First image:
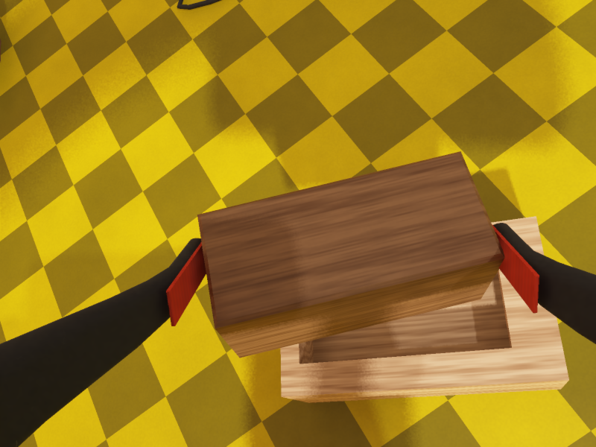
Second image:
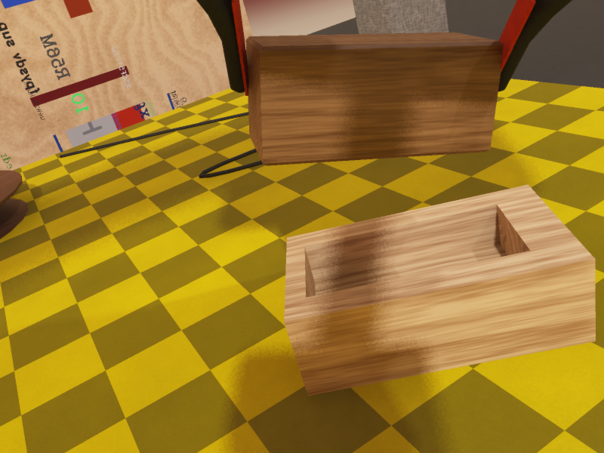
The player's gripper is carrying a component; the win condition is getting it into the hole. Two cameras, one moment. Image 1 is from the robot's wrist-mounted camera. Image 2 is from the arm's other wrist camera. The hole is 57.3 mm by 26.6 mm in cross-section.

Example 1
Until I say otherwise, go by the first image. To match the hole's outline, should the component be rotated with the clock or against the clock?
with
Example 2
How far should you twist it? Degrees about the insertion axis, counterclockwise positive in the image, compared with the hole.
-12
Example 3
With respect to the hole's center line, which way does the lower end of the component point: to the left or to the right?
left
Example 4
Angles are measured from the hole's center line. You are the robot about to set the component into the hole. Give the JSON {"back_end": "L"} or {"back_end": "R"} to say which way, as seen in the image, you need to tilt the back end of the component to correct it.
{"back_end": "L"}
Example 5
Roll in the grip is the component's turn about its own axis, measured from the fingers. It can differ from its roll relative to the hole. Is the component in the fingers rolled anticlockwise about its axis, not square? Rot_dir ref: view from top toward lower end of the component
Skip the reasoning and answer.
yes
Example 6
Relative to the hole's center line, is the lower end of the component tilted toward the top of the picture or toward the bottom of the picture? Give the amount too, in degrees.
down, 4 degrees
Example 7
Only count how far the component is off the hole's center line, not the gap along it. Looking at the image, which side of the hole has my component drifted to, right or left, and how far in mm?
Left, 6 mm
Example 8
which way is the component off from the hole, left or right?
left
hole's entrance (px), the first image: (395, 307)
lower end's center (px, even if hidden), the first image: (346, 279)
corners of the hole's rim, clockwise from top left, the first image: (297, 274), (495, 249), (512, 347), (299, 364)
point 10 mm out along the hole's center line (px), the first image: (388, 299)
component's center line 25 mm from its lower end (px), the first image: (344, 234)
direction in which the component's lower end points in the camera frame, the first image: [0.10, 0.44, 0.89]
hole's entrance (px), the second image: (406, 248)
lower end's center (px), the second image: (364, 145)
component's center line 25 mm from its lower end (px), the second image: (369, 41)
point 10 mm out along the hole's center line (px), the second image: (401, 216)
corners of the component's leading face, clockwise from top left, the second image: (253, 139), (444, 129), (484, 152), (266, 165)
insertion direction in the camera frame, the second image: [0.24, 0.86, 0.45]
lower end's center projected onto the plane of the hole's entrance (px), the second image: (386, 252)
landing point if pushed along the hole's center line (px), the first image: (375, 309)
